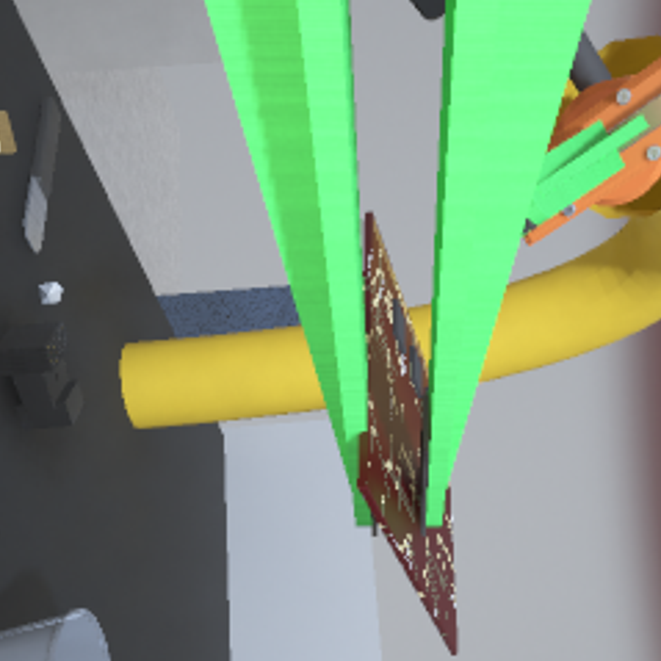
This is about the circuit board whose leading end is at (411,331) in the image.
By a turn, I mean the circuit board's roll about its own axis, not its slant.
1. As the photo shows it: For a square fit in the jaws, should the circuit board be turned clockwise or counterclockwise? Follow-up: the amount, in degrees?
Clockwise, 15°
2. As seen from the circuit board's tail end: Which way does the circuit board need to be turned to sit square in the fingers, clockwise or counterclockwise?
Clockwise
